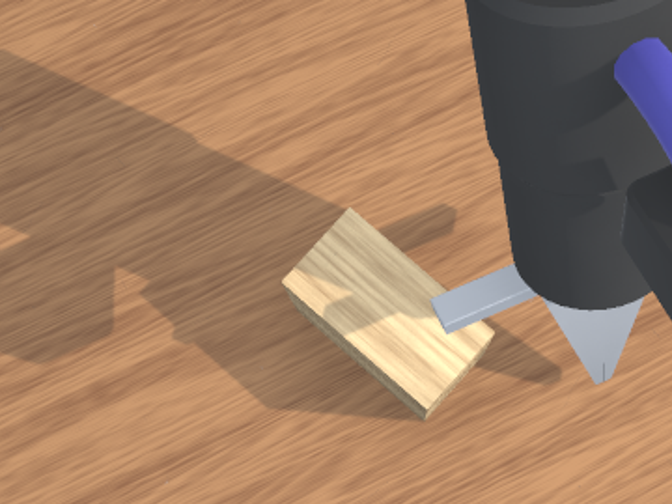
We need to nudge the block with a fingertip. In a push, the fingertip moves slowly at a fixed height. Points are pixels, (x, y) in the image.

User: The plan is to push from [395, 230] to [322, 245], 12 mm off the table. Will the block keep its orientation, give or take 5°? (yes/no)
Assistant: no
